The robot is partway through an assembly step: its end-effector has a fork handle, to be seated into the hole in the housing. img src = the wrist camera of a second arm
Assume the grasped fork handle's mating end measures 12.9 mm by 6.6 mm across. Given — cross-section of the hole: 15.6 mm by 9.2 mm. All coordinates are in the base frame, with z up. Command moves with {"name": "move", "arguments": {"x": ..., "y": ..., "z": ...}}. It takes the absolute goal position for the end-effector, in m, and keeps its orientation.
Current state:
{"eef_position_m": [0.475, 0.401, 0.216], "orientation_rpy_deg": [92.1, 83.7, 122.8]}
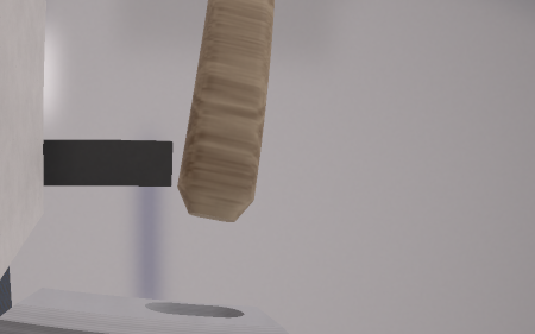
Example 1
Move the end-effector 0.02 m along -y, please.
{"name": "move", "arguments": {"x": 0.475, "y": 0.381, "z": 0.216}}
